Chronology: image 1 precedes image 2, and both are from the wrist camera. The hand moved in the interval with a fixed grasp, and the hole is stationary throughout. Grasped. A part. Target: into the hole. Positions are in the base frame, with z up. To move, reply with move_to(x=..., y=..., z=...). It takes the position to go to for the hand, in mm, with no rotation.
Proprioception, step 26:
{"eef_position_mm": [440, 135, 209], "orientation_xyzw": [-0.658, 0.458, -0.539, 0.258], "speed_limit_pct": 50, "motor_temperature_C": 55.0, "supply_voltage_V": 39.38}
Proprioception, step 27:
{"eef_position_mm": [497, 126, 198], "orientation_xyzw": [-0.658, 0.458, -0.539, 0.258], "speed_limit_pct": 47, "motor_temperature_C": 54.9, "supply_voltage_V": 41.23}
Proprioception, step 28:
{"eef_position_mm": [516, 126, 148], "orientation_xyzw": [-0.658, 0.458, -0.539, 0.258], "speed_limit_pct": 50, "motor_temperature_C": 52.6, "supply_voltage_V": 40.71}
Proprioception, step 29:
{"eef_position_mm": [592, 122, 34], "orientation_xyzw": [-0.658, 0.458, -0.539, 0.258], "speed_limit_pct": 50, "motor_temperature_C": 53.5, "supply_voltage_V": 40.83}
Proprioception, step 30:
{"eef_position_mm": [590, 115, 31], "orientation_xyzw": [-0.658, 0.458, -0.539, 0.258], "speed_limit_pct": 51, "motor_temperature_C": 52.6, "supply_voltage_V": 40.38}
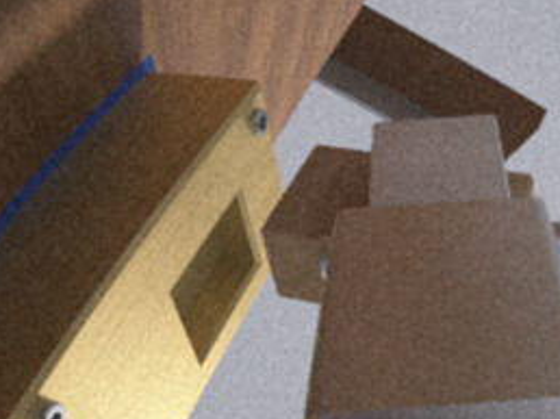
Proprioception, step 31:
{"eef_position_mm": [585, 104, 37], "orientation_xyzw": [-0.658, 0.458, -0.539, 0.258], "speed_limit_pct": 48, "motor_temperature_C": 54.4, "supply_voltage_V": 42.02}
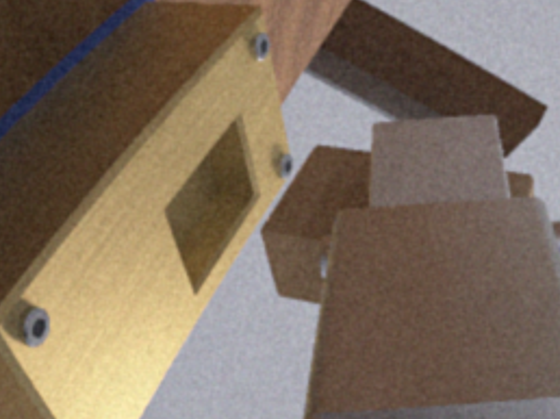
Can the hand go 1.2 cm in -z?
move_to(x=585, y=104, z=25)
